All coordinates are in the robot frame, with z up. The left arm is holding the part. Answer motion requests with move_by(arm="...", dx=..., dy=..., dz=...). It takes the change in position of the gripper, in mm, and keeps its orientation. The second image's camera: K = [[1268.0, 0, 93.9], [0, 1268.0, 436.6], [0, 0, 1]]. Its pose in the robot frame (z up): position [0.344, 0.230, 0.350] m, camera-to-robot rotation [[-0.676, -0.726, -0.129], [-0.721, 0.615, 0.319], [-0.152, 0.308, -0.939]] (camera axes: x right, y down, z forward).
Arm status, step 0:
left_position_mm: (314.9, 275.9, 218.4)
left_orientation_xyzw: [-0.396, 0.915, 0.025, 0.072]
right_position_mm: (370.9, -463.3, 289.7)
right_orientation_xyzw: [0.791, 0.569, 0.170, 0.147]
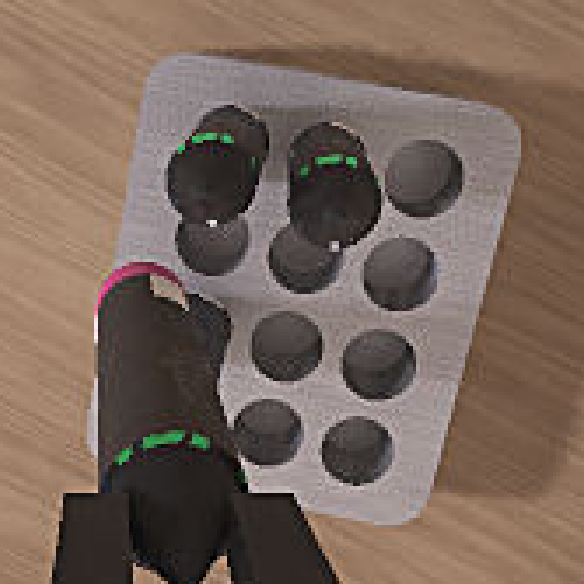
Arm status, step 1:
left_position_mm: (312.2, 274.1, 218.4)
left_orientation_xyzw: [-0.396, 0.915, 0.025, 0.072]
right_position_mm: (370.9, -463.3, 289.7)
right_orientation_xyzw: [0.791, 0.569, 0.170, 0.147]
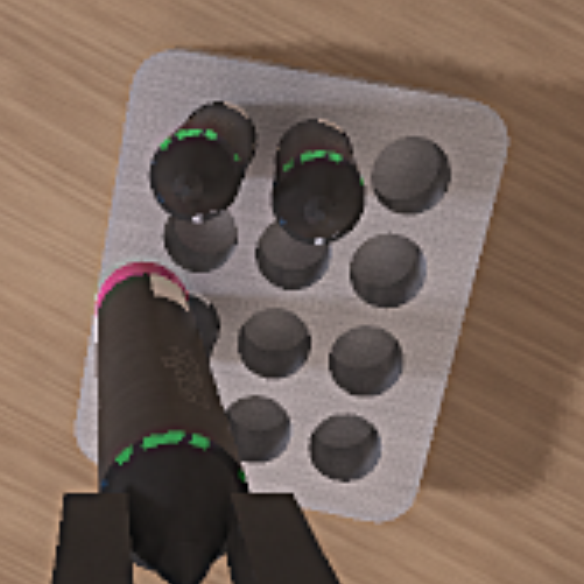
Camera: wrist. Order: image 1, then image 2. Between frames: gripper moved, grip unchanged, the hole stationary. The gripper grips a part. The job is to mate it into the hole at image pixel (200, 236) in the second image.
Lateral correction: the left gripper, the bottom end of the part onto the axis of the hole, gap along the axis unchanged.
move_by(arm="left", dx=-3.1, dy=-4.2, dz=0.0)
